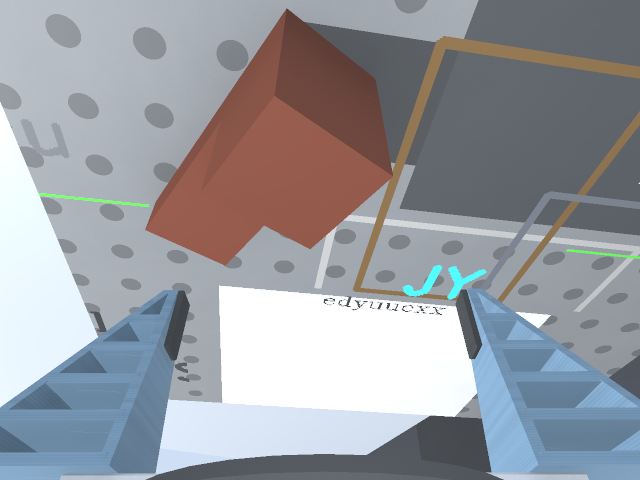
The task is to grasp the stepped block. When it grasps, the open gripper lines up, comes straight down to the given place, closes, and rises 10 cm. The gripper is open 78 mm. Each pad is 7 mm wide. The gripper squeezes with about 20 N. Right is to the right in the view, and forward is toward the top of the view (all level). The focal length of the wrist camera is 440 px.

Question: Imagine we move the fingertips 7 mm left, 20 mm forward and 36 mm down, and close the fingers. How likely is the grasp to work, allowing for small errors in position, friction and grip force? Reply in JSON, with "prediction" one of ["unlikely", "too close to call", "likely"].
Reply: {"prediction": "too close to call"}

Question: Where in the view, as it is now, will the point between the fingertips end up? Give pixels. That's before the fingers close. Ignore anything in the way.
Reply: [300, 162]

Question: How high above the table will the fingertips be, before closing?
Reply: 32 mm
